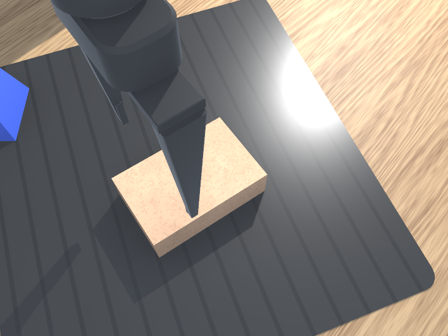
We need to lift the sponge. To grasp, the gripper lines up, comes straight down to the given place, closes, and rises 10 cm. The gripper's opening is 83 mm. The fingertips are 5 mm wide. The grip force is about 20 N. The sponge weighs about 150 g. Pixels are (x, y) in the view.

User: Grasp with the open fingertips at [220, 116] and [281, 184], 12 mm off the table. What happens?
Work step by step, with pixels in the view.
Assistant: Way in: clear.
Between the pads: nothing. They close 5 mm to the side of it.
Answer: The fingers miss it, and close on air.
